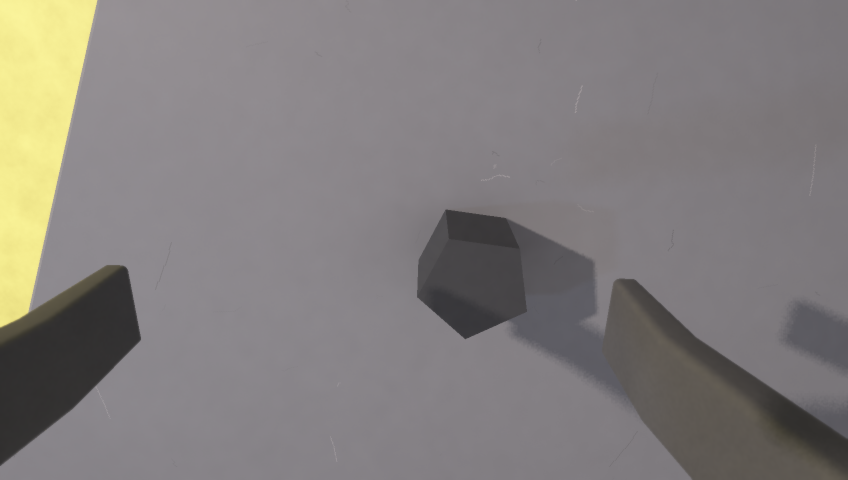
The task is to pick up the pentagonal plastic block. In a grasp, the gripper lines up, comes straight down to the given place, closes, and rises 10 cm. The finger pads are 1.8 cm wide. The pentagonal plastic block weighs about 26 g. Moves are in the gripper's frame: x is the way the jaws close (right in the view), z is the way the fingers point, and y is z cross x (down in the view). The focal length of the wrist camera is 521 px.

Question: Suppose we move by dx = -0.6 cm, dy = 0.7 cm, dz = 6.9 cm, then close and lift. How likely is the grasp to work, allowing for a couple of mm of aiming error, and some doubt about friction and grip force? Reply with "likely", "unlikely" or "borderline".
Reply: unlikely
